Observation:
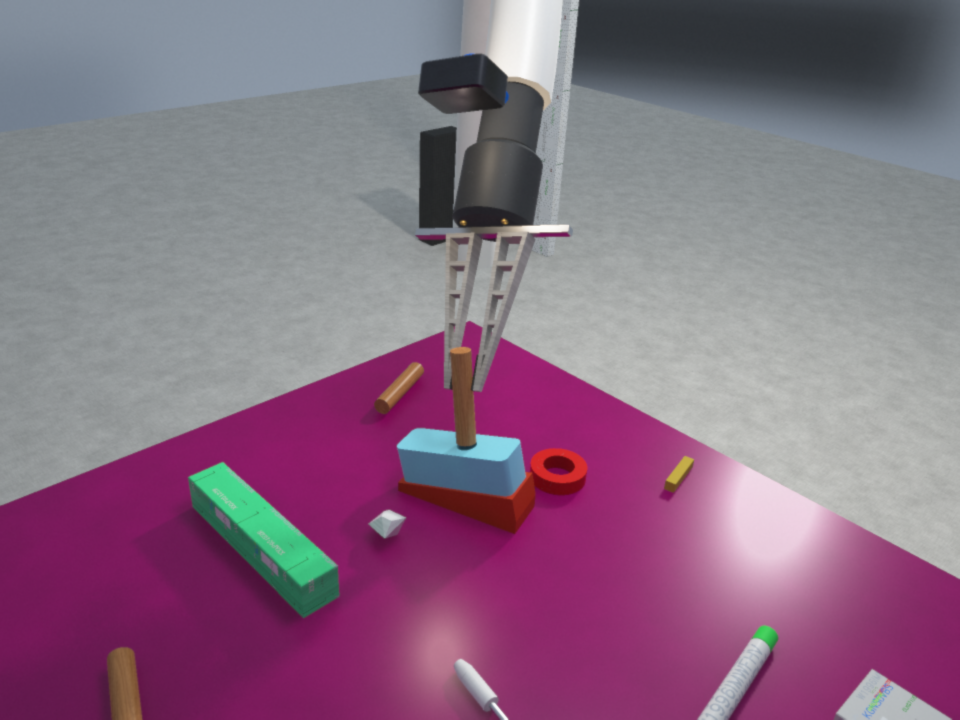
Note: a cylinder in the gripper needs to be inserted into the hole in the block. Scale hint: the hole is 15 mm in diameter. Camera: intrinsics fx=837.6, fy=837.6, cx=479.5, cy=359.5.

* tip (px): (466, 441)
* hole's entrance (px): (466, 445)
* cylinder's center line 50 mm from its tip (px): (462, 377)
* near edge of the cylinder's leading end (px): (467, 446)
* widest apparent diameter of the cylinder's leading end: 20 px
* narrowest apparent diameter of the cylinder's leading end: 8 px
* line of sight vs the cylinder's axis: 66°
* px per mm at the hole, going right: 1.4
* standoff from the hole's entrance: 2.7 mm
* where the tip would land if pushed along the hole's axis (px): (466, 445)
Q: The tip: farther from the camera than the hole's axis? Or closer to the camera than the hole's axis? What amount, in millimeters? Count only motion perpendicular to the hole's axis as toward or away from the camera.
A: closer, 0.1 mm
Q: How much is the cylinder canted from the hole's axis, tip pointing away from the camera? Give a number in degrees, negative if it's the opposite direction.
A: -5
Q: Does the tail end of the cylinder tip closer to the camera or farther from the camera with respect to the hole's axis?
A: farther
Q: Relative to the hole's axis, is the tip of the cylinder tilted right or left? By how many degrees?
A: left, 7°
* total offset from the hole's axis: 0.1 mm
